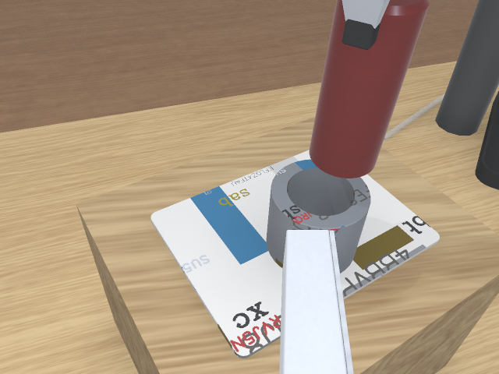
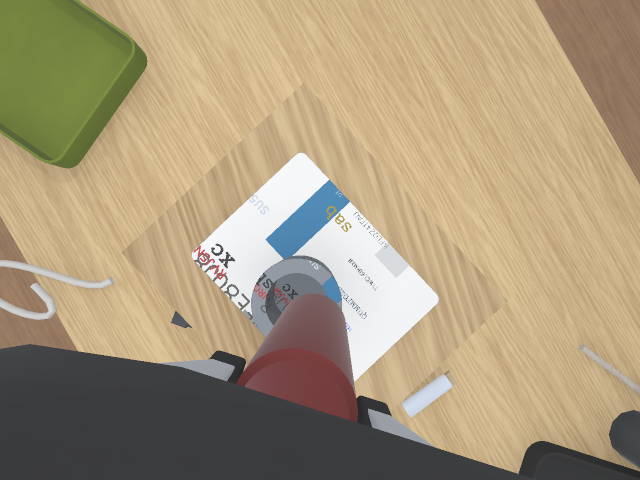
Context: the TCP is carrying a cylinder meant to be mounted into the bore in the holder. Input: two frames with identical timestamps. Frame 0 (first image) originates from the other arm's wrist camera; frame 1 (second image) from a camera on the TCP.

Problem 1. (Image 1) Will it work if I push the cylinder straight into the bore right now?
Not yet. Swing the cylinder's rear end 2.9° away from the viewer, pivoting on its tip. Move the cylinder 6 mm to the left and 9 mm toward the viewer. Then guide it straight in.
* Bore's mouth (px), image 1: [320, 190]
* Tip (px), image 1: [341, 157]
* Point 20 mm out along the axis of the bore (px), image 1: [327, 155]
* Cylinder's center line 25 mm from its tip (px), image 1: [353, 111]
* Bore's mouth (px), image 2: [296, 304]
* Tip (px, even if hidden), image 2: [313, 325]
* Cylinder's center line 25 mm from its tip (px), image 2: [308, 344]
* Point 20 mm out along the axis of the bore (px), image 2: [293, 313]
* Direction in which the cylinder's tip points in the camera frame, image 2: [0.04, -0.02, 1.00]
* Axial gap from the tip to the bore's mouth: 14 mm
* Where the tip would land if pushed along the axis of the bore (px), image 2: [313, 317]
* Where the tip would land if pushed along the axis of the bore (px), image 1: [336, 180]
